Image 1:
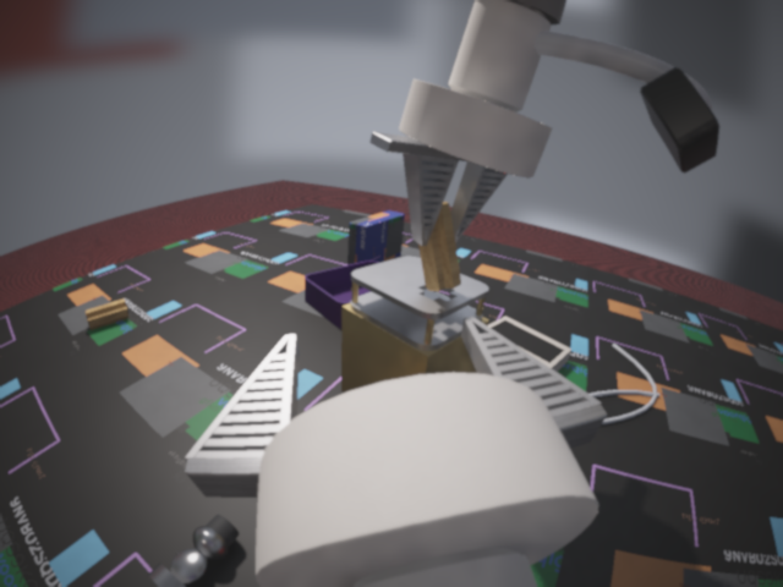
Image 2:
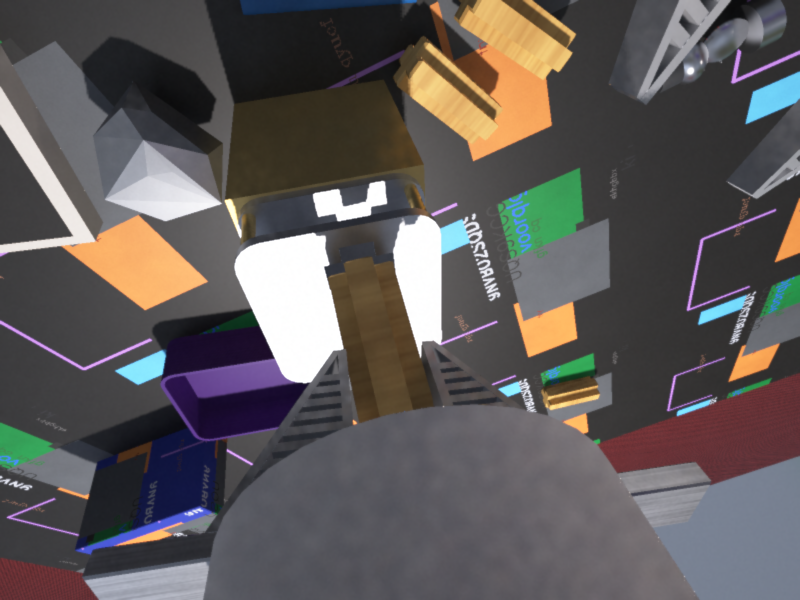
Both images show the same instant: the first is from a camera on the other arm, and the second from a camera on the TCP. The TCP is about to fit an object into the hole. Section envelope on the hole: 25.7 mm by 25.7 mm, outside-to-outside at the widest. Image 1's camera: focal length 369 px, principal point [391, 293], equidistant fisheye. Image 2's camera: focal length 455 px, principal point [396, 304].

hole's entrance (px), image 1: [437, 291]
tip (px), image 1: [443, 286]
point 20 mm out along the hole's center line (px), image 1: [441, 264]
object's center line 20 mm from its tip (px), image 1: [438, 257]
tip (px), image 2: [361, 273]
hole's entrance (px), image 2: [361, 271]
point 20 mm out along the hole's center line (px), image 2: [369, 311]
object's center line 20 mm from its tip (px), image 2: [374, 324]
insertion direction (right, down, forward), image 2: [-0.20, -0.71, 0.67]
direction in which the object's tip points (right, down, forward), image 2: [-0.25, -0.89, 0.39]
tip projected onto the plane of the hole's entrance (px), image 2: [359, 263]
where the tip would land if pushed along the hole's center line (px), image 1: [442, 294]
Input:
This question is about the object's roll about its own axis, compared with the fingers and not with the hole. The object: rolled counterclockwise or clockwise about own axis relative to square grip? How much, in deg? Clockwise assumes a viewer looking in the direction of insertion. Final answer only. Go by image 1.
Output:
8 deg counterclockwise
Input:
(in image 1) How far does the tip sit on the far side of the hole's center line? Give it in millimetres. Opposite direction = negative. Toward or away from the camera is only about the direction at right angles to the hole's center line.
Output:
-2
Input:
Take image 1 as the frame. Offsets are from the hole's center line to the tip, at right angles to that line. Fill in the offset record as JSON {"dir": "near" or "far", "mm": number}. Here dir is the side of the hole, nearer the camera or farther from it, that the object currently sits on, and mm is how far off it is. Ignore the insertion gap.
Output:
{"dir": "near", "mm": 2}
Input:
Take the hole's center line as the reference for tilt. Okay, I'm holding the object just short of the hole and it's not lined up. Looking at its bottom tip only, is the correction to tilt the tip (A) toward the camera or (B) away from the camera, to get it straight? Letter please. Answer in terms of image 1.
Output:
B
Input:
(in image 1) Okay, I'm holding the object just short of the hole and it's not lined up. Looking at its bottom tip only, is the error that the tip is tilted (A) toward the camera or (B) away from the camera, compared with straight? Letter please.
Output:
A
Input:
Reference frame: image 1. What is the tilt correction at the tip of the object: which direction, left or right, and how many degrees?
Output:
Left, 17°
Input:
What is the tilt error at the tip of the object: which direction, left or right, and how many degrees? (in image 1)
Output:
Right, 17°
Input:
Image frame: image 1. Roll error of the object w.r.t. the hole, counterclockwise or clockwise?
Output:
counterclockwise
